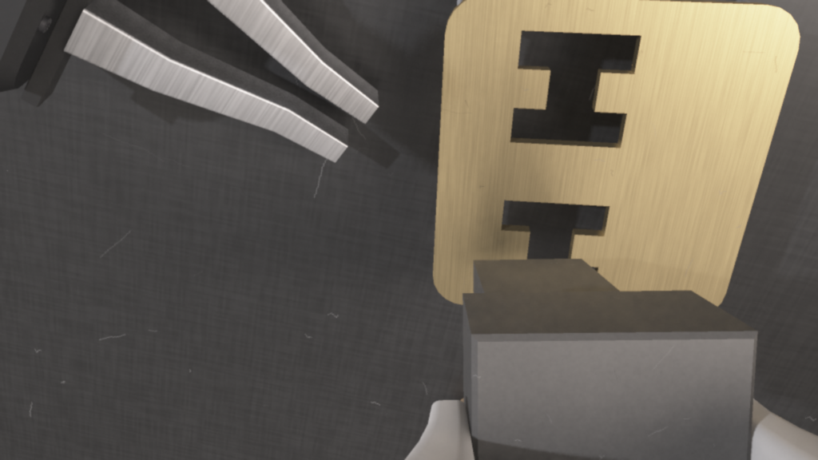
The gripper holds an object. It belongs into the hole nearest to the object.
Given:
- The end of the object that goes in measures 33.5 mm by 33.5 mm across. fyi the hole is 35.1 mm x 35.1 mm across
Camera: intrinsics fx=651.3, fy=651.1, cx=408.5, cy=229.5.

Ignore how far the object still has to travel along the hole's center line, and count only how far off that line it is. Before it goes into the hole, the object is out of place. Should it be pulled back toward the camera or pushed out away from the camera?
Pulled back
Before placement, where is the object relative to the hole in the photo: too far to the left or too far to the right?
It's too far to the left.
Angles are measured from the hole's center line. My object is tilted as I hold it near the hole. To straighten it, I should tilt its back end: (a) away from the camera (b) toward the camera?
a
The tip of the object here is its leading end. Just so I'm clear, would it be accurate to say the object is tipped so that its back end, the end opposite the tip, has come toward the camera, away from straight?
Yes
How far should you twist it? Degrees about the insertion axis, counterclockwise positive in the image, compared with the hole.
-4
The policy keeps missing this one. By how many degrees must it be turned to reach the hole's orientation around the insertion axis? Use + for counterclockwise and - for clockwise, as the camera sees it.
-4°
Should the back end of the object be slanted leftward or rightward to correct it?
It should be slanted leftward.
